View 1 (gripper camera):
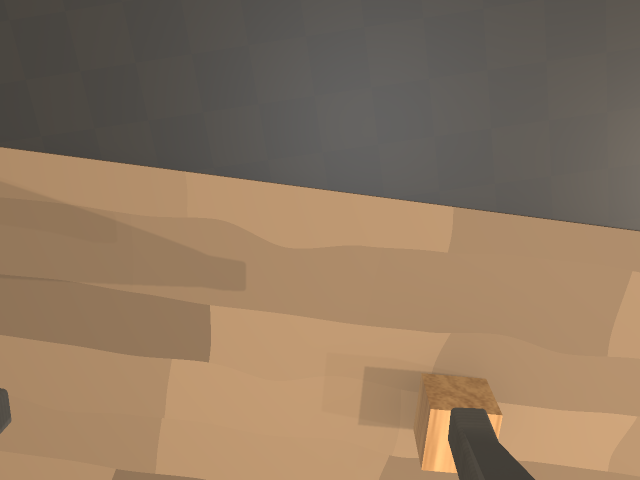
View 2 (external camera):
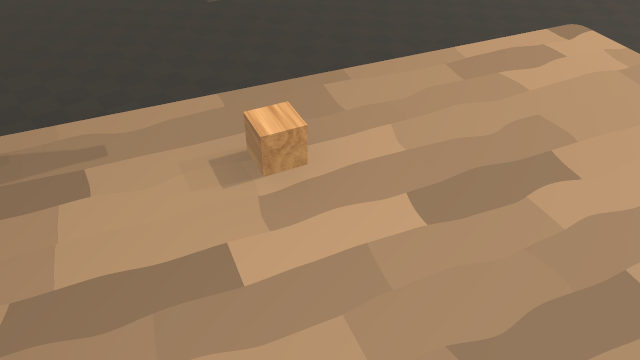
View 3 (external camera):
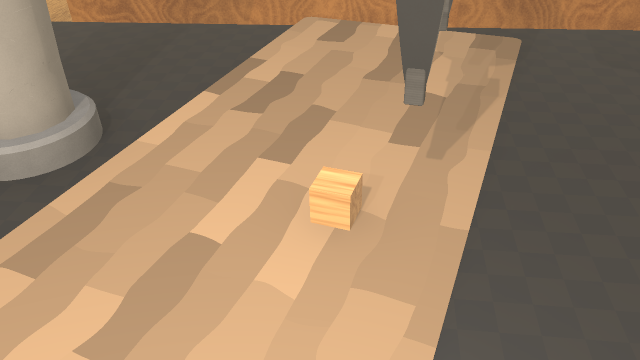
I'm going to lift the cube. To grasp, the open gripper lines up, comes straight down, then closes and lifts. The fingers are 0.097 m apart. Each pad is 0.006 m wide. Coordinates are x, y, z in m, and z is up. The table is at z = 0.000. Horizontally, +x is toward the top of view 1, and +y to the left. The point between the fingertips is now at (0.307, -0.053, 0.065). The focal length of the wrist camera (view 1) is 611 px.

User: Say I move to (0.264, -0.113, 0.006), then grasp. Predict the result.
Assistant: It's held firmly, and lifts cleanly.
